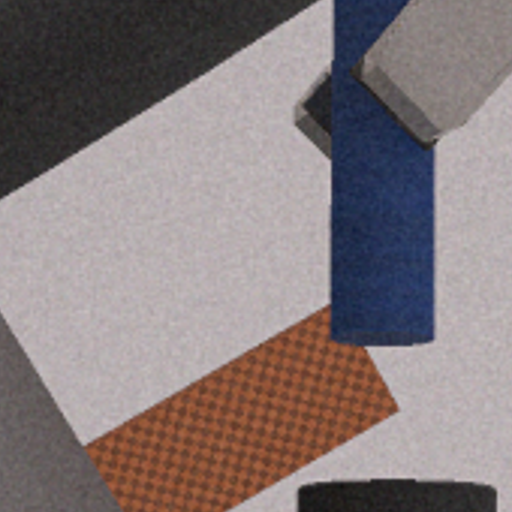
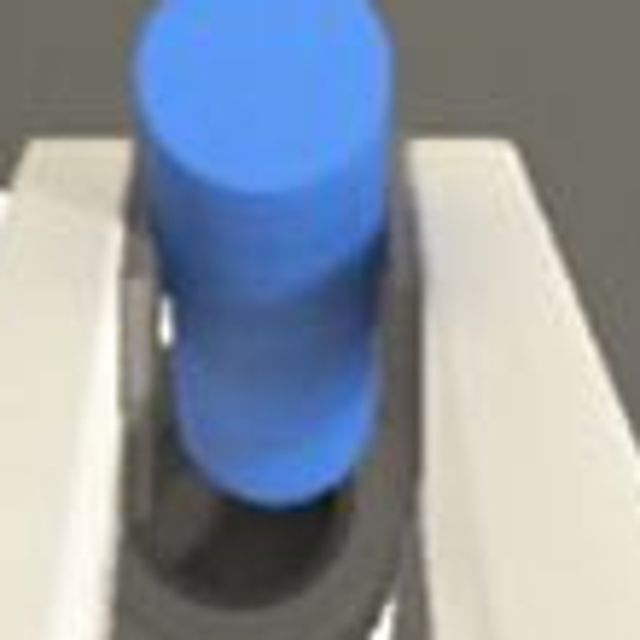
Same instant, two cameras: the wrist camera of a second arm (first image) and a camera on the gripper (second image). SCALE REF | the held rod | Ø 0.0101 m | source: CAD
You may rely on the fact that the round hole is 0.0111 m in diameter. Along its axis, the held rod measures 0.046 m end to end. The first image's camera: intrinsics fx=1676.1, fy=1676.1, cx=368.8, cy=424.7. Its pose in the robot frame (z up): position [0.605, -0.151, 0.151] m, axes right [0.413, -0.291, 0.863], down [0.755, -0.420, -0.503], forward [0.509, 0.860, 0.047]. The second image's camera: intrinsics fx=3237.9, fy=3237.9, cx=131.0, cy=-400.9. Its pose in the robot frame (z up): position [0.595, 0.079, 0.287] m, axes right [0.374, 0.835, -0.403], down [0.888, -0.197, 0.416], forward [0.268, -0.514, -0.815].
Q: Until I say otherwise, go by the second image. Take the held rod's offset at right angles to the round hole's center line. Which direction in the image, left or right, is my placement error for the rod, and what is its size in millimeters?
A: Right, 2.1 mm
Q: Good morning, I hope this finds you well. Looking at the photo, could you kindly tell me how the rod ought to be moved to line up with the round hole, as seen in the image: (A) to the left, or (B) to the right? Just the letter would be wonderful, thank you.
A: A
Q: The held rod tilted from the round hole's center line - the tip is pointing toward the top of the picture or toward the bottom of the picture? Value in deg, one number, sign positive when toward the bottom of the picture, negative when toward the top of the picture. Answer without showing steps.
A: 0
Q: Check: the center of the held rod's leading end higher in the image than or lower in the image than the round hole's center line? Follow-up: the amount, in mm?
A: Higher, 0.6 mm
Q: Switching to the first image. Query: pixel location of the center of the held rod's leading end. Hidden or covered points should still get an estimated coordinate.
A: [381, 339]
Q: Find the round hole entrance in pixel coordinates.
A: [396, 486]
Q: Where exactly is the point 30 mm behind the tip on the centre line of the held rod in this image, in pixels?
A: [384, 34]
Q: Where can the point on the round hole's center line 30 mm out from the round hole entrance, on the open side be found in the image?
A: [397, 174]
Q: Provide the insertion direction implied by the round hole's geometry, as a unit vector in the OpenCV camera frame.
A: [0.00, 0.99, -0.11]
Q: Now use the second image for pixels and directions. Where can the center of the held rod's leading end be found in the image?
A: [274, 405]
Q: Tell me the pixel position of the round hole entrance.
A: [237, 490]
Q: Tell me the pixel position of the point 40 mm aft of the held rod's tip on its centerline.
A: [265, 126]
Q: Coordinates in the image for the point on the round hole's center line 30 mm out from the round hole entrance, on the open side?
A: [231, 323]
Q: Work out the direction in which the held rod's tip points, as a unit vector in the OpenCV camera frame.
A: [0.05, 0.50, 0.86]
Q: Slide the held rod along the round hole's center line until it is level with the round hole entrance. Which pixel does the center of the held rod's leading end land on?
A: [274, 479]
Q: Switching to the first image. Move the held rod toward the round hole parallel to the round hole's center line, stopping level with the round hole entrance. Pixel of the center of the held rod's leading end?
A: [381, 488]
